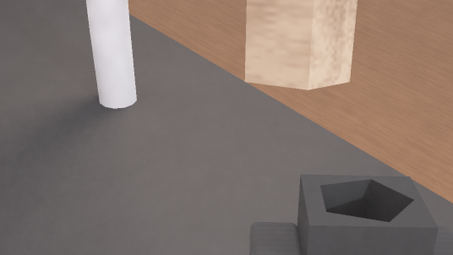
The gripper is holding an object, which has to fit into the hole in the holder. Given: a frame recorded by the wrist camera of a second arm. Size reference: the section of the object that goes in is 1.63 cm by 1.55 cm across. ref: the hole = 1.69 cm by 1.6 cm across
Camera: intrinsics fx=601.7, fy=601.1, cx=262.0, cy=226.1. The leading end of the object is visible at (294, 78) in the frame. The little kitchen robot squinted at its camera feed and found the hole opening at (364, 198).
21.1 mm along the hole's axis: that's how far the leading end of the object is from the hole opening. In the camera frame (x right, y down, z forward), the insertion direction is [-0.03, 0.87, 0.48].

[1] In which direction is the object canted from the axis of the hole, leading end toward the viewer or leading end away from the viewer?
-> toward
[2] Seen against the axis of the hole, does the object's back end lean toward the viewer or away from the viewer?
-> away
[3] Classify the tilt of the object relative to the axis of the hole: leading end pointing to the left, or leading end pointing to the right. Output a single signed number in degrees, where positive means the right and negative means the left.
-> 0
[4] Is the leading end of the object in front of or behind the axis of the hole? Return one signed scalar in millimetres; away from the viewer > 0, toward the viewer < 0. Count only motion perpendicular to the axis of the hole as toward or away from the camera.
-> -3
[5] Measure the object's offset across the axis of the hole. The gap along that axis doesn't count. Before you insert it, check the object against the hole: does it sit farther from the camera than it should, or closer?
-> Closer
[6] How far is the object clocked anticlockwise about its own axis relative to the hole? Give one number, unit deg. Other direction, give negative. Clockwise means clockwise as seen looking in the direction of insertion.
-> -8
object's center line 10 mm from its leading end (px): (297, 10)
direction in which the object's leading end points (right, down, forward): [-0.04, 0.91, 0.41]
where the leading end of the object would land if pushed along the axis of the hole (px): (287, 200)
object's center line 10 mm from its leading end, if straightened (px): (297, 10)
